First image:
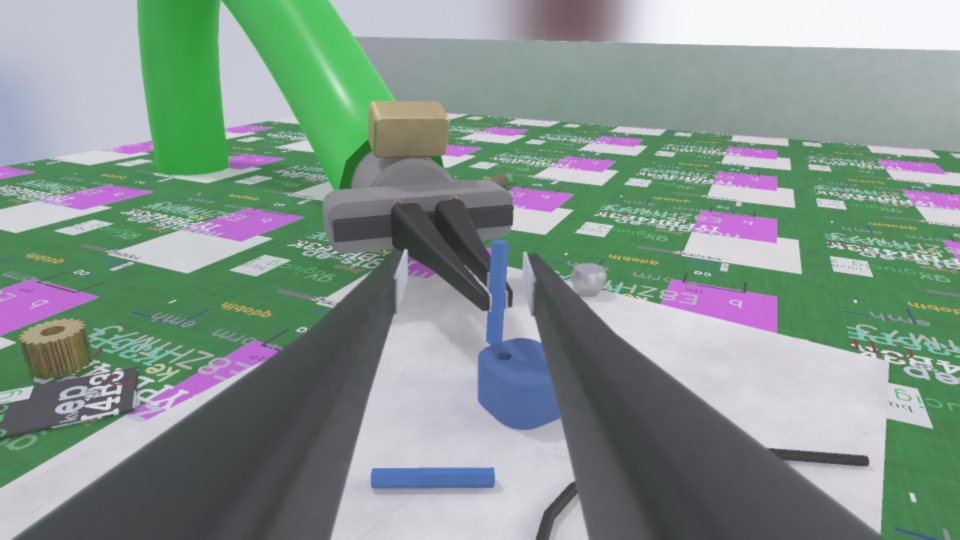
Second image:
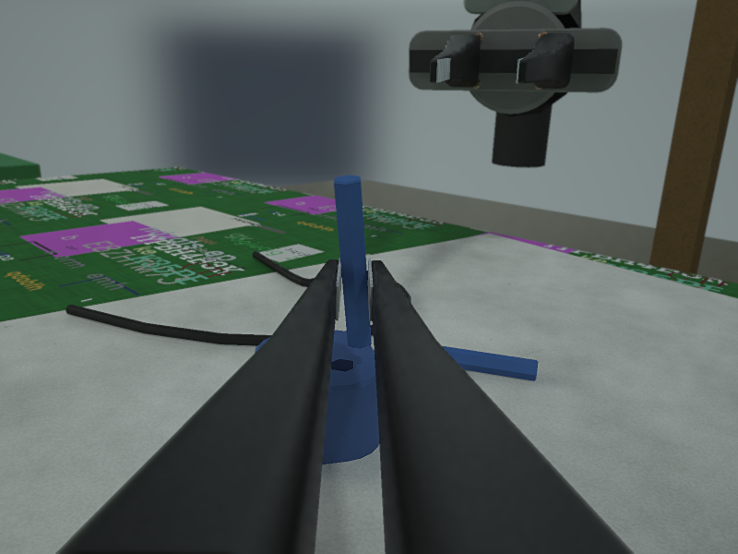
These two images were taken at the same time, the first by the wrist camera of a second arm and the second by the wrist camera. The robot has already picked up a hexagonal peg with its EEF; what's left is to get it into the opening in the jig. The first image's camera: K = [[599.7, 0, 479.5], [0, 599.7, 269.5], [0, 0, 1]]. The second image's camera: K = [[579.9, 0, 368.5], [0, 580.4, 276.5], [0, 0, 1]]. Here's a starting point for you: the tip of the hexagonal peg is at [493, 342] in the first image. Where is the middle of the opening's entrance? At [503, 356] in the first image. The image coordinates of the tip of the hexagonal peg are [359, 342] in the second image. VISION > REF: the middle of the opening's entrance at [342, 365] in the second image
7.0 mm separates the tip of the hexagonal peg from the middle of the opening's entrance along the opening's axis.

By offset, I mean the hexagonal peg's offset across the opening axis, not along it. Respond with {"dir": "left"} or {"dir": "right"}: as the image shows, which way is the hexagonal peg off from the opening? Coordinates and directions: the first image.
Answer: {"dir": "left"}
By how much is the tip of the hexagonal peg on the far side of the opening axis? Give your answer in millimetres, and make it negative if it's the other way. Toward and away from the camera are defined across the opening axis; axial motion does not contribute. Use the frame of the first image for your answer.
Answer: -1
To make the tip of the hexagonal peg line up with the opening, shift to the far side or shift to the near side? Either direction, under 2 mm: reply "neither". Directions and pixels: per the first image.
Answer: neither
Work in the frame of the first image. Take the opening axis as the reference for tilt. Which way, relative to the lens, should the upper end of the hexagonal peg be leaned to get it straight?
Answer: Toward the lens
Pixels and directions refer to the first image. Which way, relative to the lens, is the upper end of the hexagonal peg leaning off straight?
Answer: Away from the lens
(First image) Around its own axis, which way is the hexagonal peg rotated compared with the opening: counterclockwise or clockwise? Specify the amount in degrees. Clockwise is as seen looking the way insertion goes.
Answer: Clockwise, 13°
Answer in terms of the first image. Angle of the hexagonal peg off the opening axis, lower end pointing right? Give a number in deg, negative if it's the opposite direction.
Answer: -2
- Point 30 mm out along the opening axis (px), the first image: [505, 294]
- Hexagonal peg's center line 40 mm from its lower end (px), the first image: [499, 253]
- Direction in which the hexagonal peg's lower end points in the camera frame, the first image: [-0.05, 0.97, 0.23]
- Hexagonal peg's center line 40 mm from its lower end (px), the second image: [348, 198]
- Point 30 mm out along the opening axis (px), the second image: [344, 259]
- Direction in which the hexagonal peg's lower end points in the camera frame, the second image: [0.06, 0.91, 0.42]
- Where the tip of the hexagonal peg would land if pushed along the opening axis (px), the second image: [359, 366]
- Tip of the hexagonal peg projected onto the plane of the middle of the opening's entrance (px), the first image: [493, 356]
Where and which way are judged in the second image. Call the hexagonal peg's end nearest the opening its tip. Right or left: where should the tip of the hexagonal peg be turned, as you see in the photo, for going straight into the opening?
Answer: left
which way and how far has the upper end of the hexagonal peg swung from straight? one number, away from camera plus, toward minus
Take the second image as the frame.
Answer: -7°
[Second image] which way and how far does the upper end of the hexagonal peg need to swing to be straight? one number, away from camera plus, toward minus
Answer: +7°
